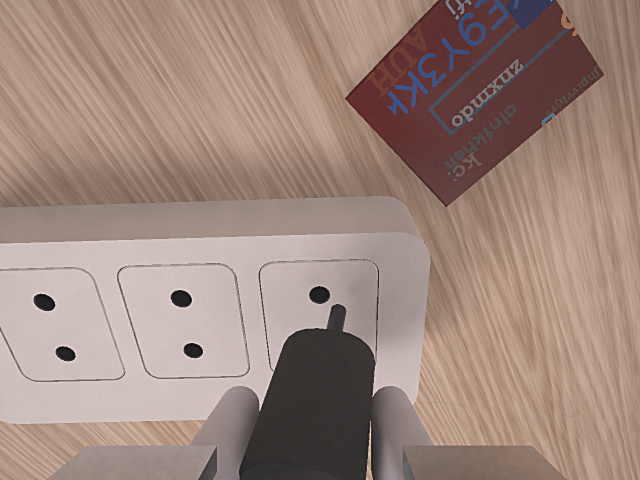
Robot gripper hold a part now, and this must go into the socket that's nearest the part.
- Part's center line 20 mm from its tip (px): (327, 391)
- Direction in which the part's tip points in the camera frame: [0.16, -0.50, 0.85]
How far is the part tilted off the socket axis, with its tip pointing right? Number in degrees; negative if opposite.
9
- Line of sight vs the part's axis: 43°
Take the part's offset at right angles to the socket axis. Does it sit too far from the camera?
Yes.
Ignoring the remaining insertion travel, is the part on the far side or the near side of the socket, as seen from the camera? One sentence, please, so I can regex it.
It is on the far side.
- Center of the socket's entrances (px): (320, 322)
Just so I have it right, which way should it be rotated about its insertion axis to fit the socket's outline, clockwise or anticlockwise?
Anticlockwise
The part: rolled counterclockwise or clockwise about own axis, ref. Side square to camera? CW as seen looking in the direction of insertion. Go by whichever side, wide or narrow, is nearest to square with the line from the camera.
Counterclockwise
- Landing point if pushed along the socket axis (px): (338, 325)
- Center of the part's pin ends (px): (338, 335)
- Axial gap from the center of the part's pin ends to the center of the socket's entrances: 4.3 mm
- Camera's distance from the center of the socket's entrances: 12.1 cm
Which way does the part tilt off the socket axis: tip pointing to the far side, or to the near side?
Near side
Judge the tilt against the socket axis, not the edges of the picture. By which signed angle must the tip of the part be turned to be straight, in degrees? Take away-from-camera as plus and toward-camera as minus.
+4°
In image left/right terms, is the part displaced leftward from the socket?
No
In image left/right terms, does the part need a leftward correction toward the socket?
Yes
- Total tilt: 10°
